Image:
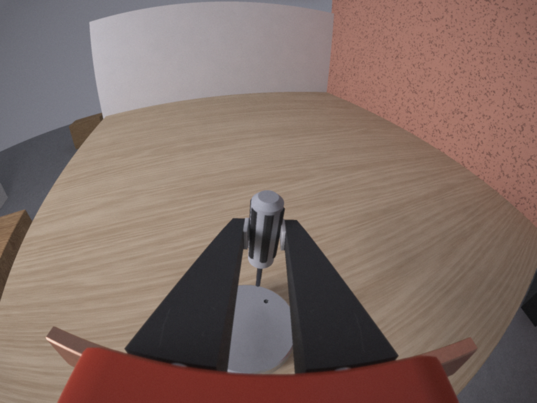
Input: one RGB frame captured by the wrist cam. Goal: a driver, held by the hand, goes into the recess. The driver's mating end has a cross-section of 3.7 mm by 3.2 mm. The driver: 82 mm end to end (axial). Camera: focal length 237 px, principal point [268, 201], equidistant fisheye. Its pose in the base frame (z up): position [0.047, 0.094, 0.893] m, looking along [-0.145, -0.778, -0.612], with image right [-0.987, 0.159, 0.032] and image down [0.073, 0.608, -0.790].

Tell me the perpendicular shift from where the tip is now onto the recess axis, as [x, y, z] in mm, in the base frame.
[-6.2, 3.0, 0.0]

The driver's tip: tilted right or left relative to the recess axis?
left

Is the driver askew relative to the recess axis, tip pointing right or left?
left

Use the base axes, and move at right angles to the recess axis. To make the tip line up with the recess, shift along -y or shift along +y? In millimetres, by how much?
3.0 mm +y

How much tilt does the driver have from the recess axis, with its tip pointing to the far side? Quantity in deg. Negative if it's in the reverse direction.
1

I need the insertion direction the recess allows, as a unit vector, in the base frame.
[0.00, 0.00, -1.00]

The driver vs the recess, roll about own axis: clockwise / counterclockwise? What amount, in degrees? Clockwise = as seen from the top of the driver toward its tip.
Can't tell exactly from this view: somewhere between 21 deg clockwise and 38 deg counterclockwise. I'd look again from closer, or from another side.

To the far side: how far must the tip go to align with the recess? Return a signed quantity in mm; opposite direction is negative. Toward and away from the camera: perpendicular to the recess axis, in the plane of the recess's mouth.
-1.9

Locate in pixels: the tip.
[257, 285]

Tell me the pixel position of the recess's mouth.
[266, 301]

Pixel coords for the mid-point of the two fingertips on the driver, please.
[264, 226]

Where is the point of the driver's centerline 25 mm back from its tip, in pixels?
[260, 265]

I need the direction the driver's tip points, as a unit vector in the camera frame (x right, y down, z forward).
[-0.09, 0.77, 0.63]

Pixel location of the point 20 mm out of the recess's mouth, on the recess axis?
[266, 288]

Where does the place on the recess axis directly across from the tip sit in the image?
[266, 287]

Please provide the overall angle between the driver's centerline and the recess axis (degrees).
4
